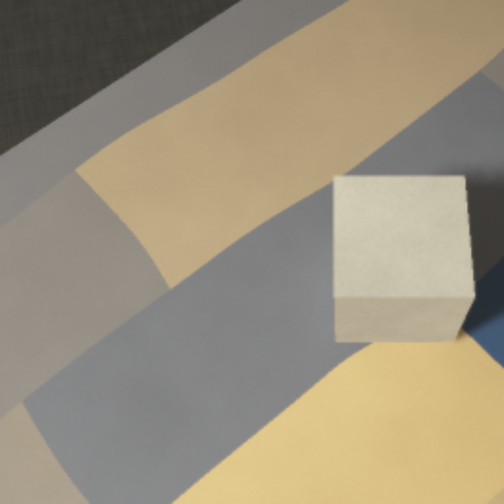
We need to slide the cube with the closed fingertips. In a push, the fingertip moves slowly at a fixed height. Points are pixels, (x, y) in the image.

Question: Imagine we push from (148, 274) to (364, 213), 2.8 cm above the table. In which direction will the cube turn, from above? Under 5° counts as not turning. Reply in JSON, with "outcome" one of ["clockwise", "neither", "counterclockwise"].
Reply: {"outcome": "clockwise"}
